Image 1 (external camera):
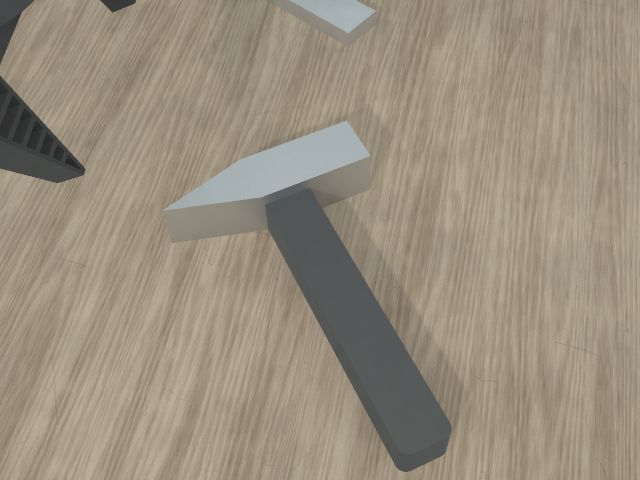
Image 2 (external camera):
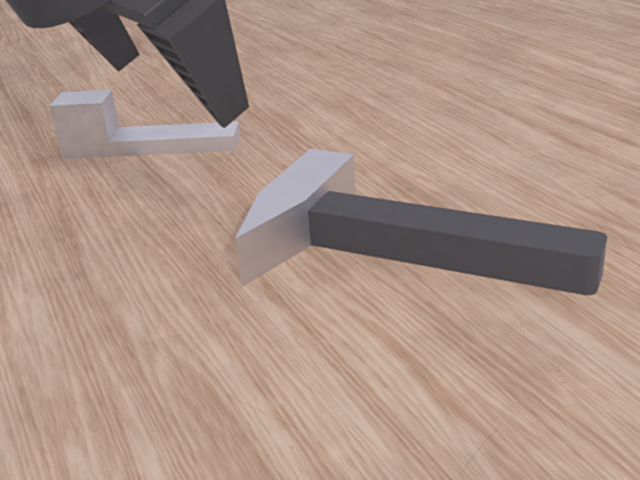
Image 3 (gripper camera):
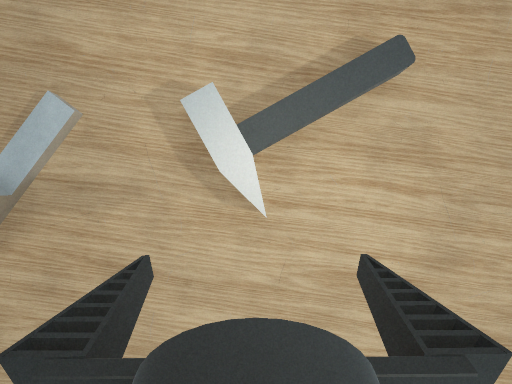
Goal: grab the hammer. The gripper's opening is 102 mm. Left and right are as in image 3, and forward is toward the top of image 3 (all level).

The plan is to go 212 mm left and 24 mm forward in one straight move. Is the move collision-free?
Yes.
